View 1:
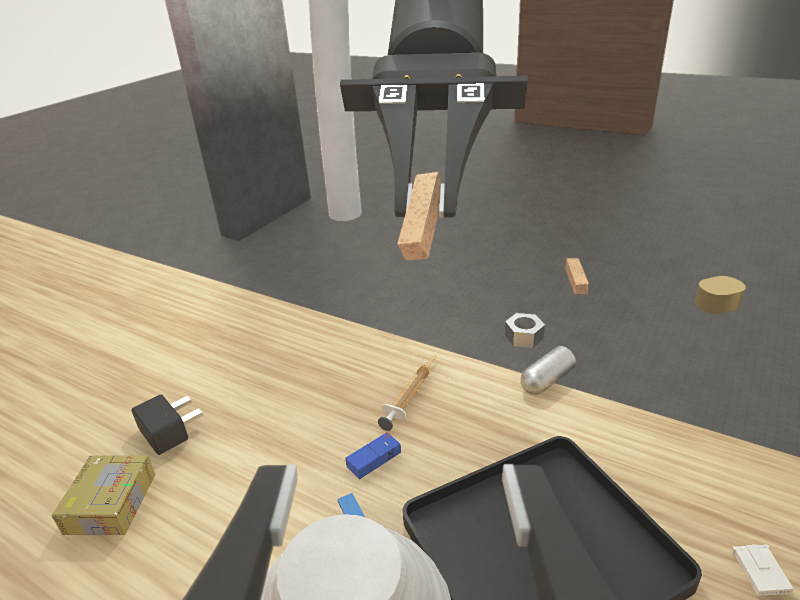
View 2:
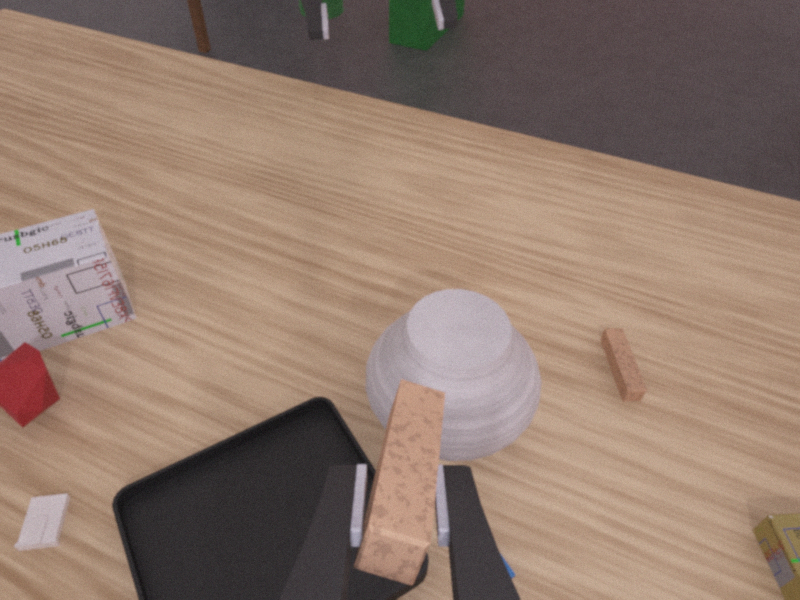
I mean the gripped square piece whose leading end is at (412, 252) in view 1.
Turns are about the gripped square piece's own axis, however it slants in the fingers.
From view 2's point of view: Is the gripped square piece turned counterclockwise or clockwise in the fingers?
Clockwise

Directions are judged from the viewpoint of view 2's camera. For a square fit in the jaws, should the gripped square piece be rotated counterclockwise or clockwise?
Counterclockwise

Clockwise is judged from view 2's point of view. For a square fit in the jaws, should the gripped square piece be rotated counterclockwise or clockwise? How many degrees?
Counterclockwise, 16°

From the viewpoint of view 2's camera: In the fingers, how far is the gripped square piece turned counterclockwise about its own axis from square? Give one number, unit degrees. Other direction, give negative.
-16
